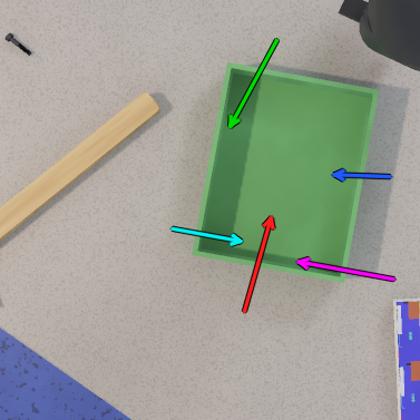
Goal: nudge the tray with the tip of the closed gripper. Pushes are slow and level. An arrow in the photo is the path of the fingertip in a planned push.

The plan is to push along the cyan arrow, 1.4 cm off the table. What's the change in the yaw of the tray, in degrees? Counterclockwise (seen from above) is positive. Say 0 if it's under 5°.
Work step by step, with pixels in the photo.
The push goes from (172, 228) to (240, 241).
In the photo, it goes mostly right.
The center of mass is at (285, 172).
The push's line passes below the center of mass.
Pushing right, below the center of mass, turns it counterclockwise.
Answer: 19
